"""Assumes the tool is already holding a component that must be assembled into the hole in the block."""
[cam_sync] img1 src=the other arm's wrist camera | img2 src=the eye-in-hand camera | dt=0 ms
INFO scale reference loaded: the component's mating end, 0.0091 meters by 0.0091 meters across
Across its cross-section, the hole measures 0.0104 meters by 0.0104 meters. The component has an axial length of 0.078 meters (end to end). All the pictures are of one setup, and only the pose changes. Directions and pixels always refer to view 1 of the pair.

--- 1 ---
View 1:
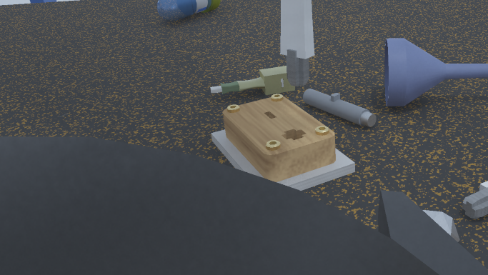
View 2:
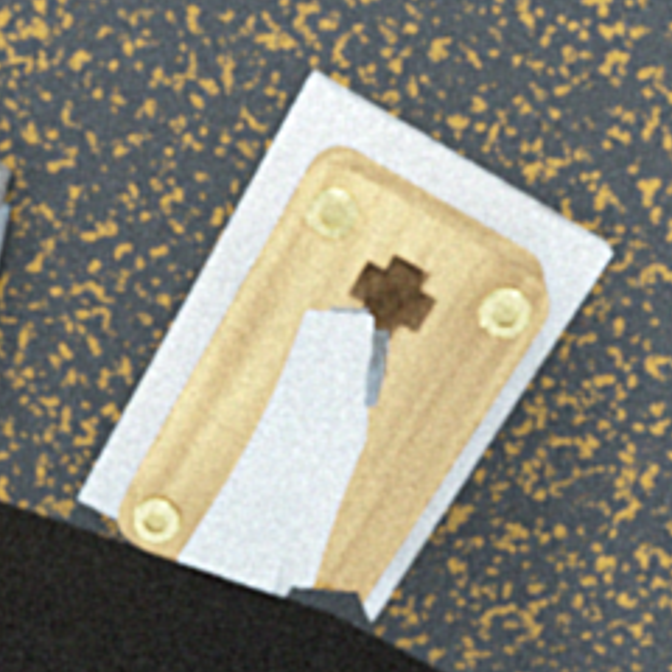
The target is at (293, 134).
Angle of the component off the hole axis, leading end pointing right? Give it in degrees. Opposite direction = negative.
-3
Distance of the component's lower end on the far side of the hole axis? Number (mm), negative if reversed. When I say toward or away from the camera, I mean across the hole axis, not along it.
2
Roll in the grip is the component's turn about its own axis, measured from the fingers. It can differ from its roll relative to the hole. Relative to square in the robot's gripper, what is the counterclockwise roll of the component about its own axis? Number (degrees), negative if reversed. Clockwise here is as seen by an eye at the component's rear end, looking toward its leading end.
0

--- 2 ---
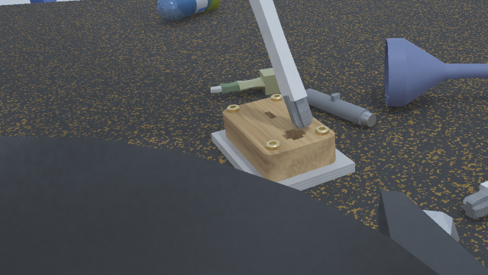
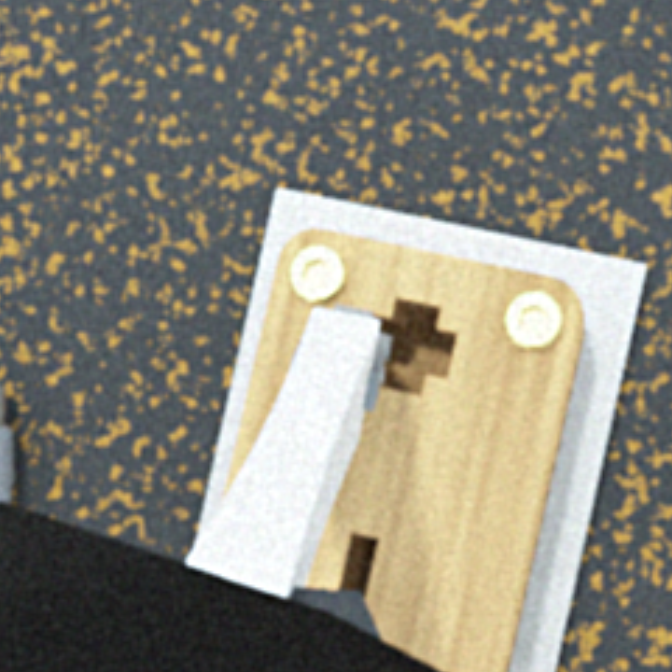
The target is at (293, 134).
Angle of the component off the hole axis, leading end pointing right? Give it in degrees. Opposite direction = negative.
15
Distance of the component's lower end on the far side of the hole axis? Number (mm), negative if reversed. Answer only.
3
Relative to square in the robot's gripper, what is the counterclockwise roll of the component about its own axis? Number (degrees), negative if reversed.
-7

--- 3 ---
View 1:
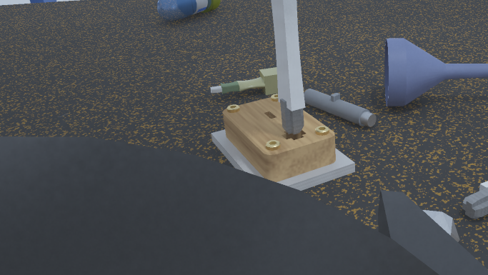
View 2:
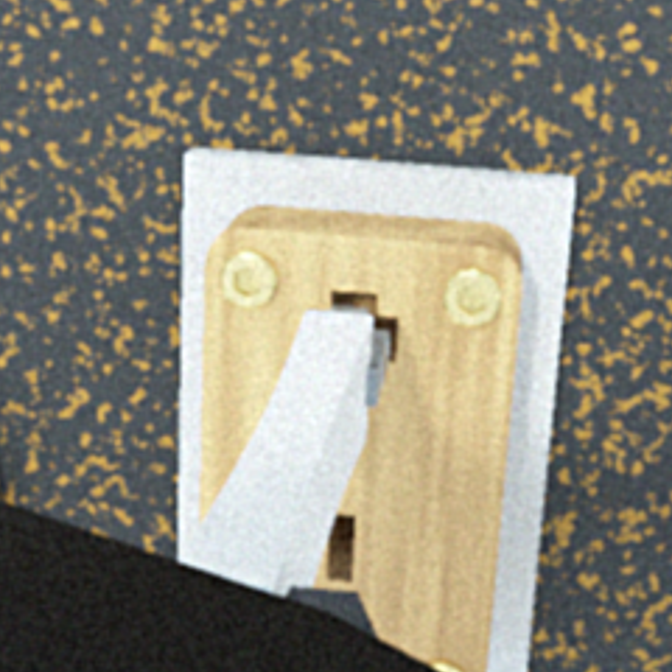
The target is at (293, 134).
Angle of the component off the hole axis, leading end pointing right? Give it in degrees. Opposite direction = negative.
0
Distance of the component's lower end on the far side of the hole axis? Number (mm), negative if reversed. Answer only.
0
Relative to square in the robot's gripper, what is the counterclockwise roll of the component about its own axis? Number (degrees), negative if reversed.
0

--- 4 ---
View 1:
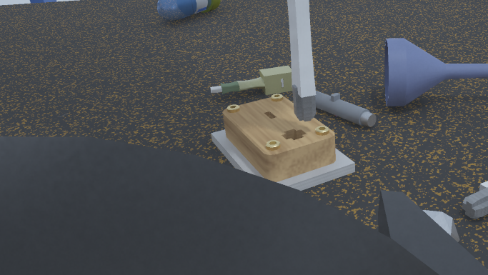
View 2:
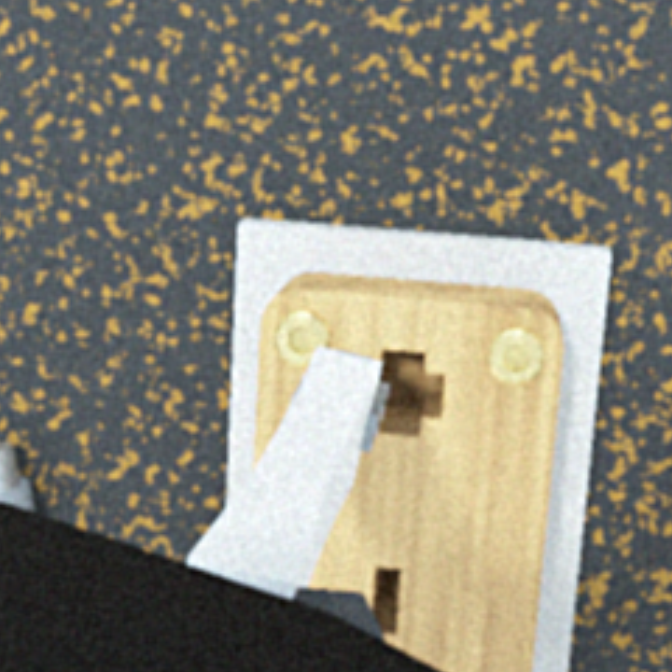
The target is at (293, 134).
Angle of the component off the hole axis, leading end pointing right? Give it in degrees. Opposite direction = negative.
0
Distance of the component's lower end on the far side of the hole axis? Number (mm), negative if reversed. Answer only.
1
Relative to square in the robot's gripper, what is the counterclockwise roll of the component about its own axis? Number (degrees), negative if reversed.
-10

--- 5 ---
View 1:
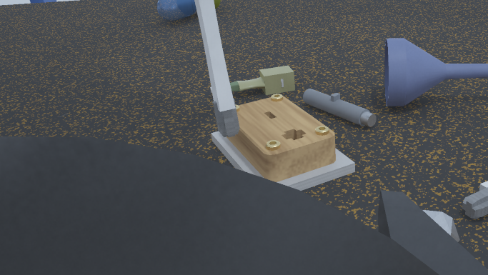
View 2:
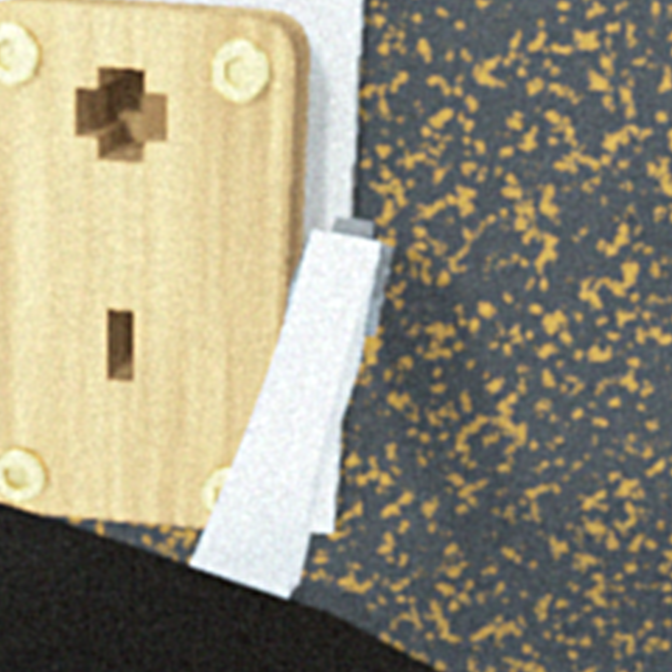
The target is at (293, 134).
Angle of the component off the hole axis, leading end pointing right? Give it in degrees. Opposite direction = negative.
3
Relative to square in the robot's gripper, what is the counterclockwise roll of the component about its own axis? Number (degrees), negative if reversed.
-7
